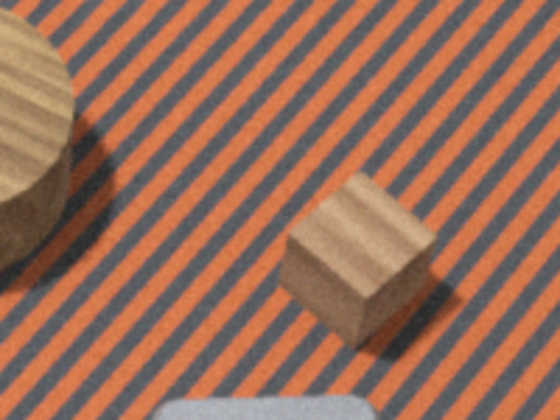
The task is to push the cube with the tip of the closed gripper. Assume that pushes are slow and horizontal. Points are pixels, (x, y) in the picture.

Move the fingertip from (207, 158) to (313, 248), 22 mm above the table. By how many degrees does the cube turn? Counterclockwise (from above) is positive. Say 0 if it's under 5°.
32
